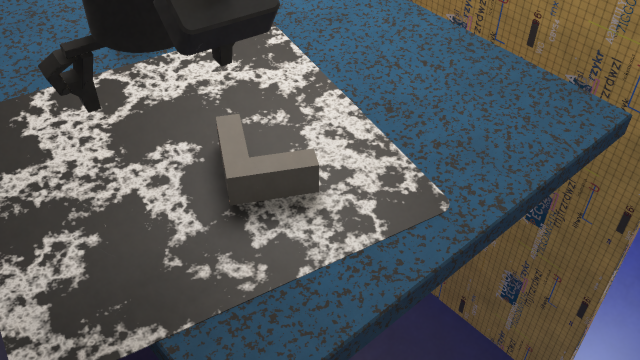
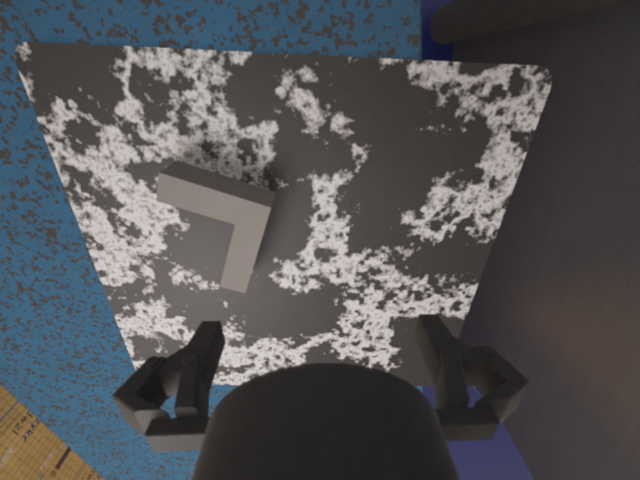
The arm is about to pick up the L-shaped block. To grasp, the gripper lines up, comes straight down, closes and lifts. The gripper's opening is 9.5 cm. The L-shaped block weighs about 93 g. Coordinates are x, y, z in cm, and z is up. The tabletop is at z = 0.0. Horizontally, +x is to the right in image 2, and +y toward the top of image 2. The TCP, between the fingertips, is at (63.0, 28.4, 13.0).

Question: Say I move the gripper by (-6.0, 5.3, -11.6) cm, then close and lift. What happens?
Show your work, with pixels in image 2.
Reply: Open fingertips: (172, 162) and (300, 159)
Their height above the table: 1.4 cm
Way in: a finger hits the L-shaped block at (158, 180).
Answer: A finger hits the L-shaped block on the way in.

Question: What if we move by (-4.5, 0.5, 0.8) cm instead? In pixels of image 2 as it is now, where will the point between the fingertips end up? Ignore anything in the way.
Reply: (223, 335)

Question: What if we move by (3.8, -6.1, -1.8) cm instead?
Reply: (377, 376)
